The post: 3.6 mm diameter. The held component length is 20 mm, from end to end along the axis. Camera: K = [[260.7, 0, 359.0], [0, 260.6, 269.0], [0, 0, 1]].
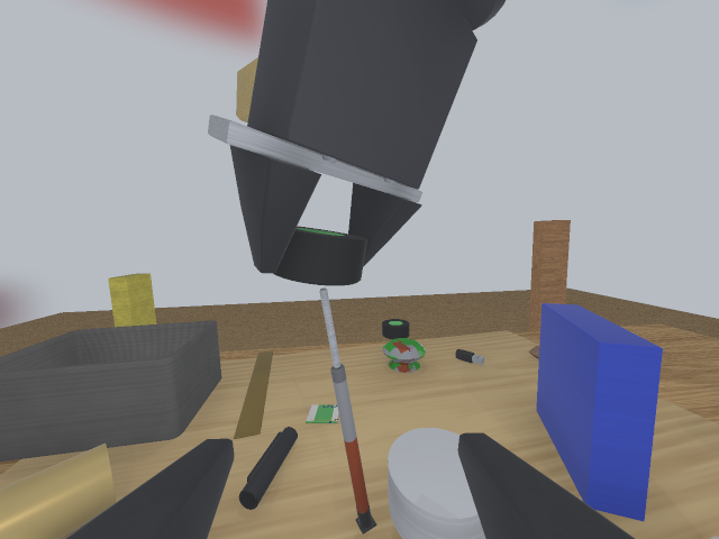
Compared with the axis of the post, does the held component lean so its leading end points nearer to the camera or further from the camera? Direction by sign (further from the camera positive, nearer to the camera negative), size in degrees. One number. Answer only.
+3

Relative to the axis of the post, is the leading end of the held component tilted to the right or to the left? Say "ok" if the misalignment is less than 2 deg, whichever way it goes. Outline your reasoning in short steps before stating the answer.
Leading end at (315,273)
10 mm back along its center line: (318,252)
If it were straight, that would be at (311,252)
The difference has a component of 6.4 px to the right
At about 2.14 px/mm, that's 6.4 / 2.14 = 3.0 mm
Its tail end leans asin(3.0 / 10) = 17° that way, so its leading end points to the left
=> left

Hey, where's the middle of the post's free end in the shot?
(323,288)

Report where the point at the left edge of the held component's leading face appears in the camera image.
(267,267)

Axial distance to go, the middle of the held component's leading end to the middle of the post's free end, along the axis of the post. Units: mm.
6.8 mm

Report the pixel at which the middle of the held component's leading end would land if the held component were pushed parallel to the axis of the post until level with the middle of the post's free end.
(318,286)

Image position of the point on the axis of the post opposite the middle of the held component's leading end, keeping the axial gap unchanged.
(320,274)

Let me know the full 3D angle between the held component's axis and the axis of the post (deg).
18 deg
